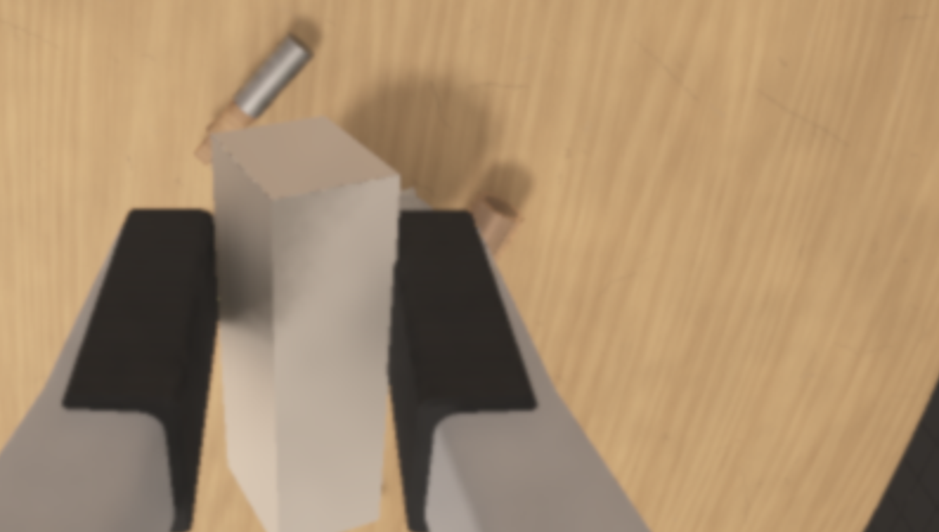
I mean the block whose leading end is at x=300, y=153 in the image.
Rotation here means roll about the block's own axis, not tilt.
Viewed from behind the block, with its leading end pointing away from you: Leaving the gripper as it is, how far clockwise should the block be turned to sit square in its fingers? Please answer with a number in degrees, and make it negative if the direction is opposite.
-24

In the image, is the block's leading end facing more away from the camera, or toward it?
Toward
